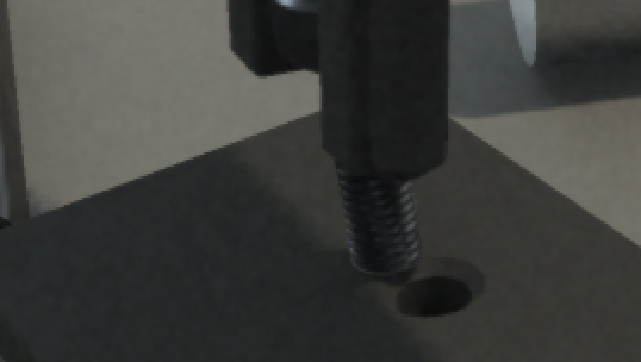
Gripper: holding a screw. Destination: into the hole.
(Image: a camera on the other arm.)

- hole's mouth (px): (431, 286)
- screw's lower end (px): (387, 258)
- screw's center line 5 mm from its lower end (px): (379, 207)
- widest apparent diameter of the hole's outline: 78 px
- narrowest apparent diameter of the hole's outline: 43 px
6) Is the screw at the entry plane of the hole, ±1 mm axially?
yes
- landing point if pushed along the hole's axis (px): (387, 260)
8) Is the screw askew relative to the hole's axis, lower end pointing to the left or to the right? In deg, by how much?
0°
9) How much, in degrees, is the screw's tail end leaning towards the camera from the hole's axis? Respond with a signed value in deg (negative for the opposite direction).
2
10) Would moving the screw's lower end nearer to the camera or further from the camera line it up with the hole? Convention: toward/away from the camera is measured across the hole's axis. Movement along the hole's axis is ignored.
nearer
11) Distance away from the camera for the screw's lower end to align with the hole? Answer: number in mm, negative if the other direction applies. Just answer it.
-4.5
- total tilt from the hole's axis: 2°
